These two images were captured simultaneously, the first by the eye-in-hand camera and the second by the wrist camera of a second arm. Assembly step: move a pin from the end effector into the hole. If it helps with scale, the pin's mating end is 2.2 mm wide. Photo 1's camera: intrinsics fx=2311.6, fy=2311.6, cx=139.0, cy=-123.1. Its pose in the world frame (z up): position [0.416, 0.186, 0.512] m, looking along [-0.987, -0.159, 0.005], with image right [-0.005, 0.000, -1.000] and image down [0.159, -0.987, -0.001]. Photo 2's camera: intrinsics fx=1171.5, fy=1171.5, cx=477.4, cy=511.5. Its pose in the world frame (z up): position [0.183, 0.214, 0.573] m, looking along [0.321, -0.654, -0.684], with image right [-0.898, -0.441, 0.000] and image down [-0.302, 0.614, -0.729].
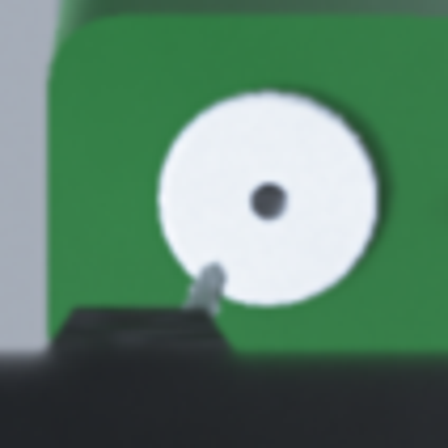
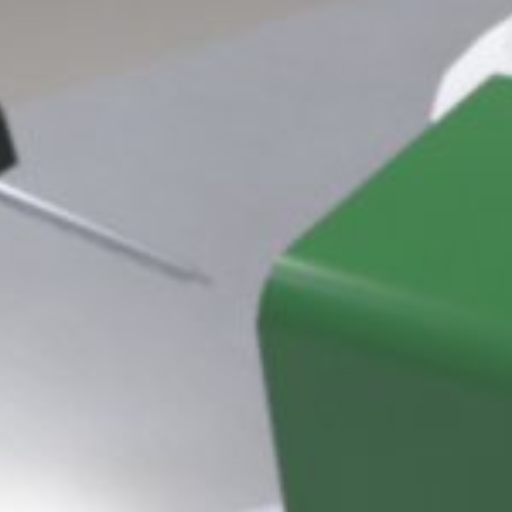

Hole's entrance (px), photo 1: (269, 201)
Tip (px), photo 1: (217, 262)
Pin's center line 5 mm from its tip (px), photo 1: (209, 285)
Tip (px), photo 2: (213, 284)
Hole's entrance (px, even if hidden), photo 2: (340, 356)
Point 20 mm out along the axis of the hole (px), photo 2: (181, 308)
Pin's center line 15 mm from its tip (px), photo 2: (96, 233)
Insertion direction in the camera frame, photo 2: [0.90, 0.30, -0.32]
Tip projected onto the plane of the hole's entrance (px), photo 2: (336, 319)
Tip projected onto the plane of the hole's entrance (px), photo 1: (212, 201)
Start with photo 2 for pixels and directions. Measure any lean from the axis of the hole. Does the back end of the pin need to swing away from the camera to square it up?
Yes
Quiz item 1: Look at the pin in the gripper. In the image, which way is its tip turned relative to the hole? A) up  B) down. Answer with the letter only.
B
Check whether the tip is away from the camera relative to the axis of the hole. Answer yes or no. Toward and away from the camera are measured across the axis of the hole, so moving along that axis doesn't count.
No
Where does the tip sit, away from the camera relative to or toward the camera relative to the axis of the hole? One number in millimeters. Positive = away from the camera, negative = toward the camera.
-2.9
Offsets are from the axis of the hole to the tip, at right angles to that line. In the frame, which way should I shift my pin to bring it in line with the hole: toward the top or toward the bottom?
bottom
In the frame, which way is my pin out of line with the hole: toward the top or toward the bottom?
top
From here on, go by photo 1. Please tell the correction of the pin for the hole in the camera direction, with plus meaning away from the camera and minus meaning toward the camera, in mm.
+0.6 mm
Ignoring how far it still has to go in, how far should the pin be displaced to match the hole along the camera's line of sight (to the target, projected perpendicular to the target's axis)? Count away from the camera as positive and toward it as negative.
+0.6 mm
